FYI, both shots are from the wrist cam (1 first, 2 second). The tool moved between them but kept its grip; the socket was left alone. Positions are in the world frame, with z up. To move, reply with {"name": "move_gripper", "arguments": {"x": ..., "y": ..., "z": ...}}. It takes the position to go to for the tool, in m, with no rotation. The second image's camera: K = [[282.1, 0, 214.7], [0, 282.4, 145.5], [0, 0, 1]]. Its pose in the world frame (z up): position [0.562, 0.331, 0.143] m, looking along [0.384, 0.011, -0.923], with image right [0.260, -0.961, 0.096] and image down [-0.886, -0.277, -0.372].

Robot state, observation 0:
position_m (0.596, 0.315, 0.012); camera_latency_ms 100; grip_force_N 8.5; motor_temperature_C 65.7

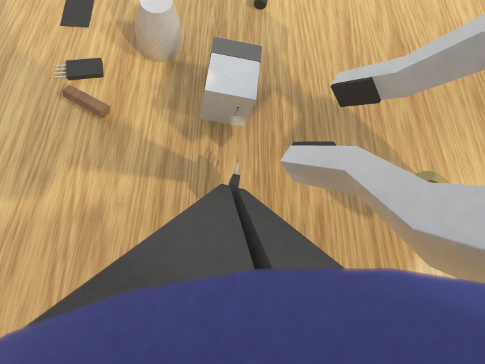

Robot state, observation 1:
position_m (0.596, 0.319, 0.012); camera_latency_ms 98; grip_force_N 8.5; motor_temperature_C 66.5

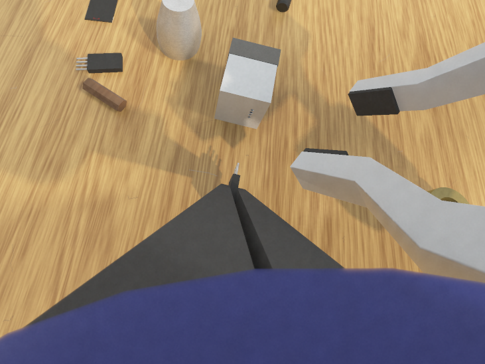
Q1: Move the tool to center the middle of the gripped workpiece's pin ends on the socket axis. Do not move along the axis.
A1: {"name": "move_gripper", "arguments": {"x": 0.596, "y": 0.318, "z": 0.014}}
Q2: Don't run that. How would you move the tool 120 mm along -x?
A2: {"name": "move_gripper", "arguments": {"x": 0.476, "y": 0.319, "z": 0.012}}
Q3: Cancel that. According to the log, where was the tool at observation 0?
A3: (0.596, 0.315, 0.012)
